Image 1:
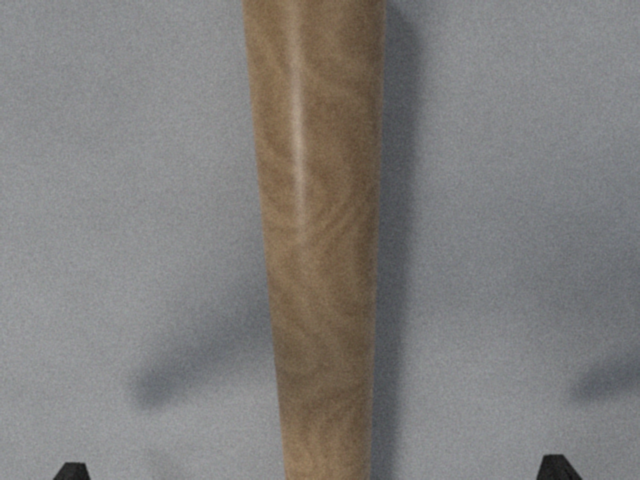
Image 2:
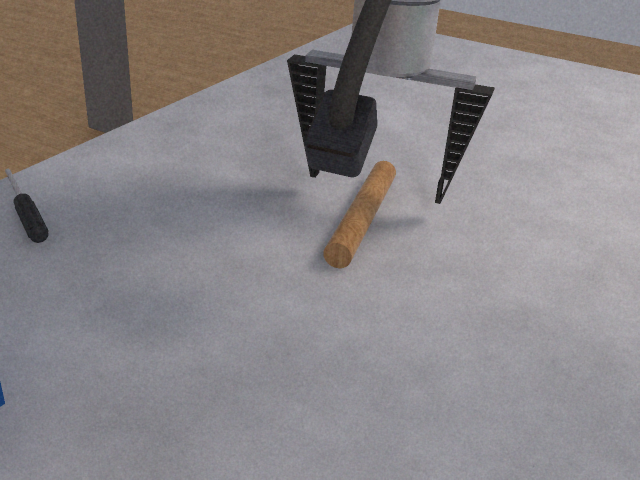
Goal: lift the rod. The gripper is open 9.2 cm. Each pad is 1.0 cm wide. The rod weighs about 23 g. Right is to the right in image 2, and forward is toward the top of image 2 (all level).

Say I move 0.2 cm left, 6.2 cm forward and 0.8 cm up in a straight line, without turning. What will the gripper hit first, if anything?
Nothing
